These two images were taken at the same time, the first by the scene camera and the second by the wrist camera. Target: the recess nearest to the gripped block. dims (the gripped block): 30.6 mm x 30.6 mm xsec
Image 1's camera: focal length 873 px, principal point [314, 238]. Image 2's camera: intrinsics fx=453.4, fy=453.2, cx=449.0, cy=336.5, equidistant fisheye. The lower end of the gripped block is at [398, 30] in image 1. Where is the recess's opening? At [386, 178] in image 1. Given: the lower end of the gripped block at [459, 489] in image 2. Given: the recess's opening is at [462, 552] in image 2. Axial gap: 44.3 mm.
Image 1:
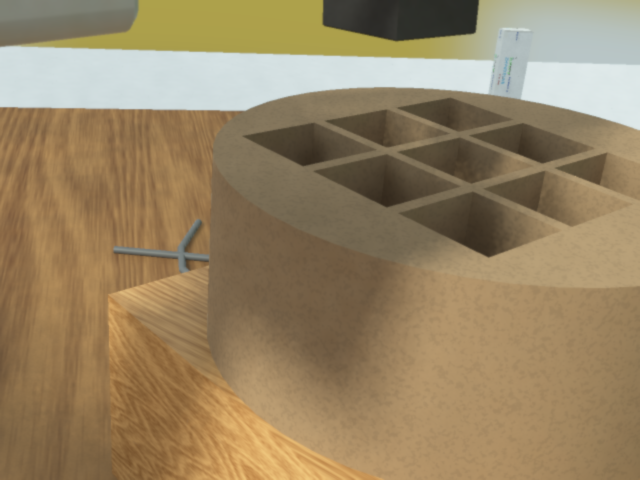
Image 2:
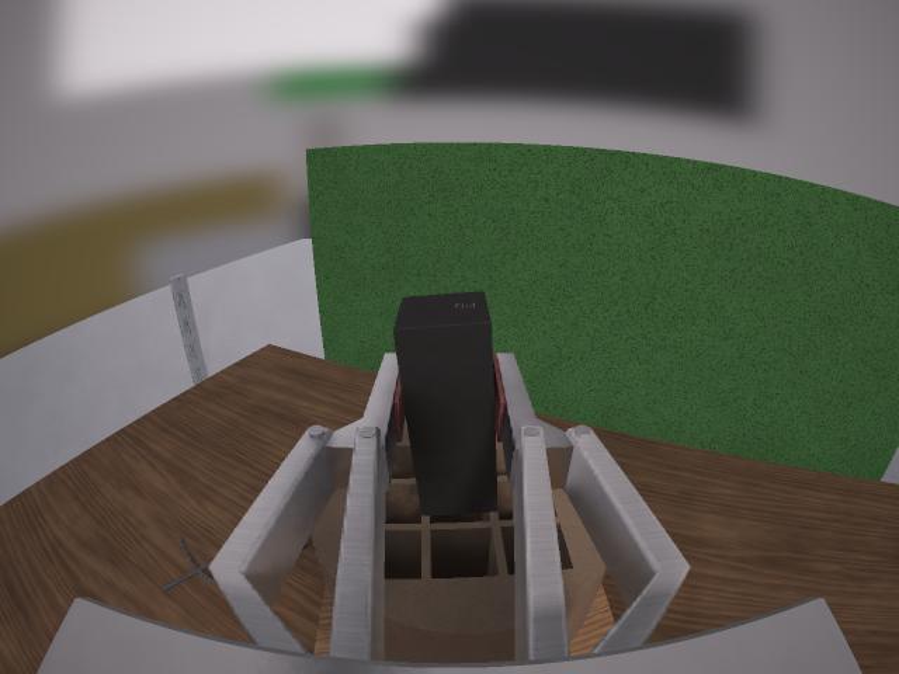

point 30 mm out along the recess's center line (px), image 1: [398, 81]
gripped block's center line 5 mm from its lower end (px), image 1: [399, 12]
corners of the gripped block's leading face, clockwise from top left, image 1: [324, 26], [400, 20], [473, 34], [396, 41]
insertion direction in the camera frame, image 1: [-0.08, 0.90, 0.42]
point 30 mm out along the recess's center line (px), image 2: [464, 511]
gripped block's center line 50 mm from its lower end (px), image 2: [450, 391]
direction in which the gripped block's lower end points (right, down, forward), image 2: [0.08, 0.91, 0.41]
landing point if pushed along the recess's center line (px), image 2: [458, 552]
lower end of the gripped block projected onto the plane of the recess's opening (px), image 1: [380, 176]
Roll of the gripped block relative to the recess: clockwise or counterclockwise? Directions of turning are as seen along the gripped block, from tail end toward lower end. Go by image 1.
clockwise
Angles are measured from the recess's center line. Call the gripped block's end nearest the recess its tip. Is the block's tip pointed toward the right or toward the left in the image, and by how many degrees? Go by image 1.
Toward the right, 3°
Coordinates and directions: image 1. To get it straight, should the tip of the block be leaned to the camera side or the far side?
Lean it 3° to the far side.
